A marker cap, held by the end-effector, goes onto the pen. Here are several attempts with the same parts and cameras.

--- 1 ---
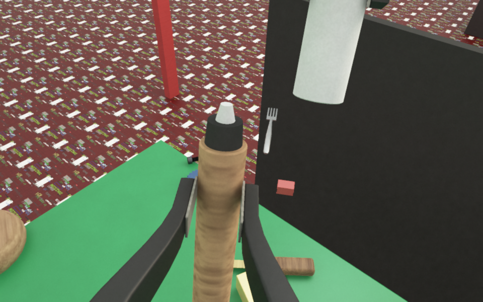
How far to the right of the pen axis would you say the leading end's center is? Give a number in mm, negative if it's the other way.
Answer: +31.2
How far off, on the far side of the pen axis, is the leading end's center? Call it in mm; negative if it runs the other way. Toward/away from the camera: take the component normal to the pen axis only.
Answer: +5.8
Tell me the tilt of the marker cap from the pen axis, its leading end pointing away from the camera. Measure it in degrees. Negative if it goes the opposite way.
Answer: -6

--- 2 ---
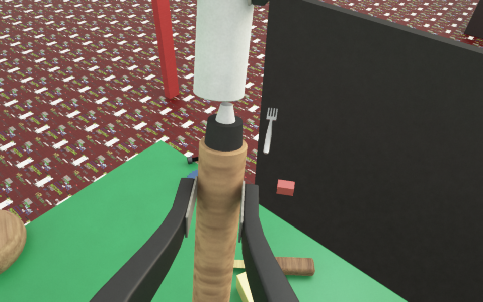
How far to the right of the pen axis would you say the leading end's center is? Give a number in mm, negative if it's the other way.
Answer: -3.0
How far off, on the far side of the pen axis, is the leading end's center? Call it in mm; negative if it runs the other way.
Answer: +1.1
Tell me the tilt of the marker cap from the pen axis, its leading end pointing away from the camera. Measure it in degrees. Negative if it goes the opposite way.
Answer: -2

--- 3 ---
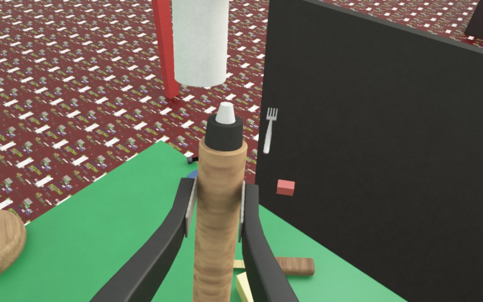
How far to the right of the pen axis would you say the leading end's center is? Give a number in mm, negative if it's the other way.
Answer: -9.6
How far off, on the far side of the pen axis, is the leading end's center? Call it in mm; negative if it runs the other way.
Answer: +3.8
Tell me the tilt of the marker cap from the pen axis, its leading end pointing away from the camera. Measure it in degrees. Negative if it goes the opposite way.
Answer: +2

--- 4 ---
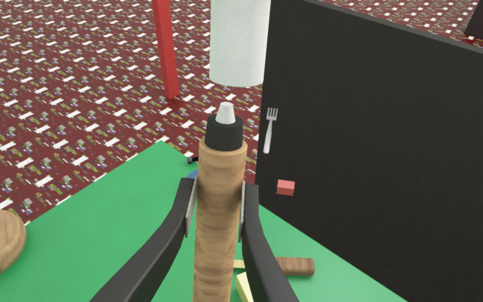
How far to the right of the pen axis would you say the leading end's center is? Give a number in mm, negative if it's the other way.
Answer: +2.5
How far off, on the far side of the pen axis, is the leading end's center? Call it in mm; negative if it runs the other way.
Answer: -3.5
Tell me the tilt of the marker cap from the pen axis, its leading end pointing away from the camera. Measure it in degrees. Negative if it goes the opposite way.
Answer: -1
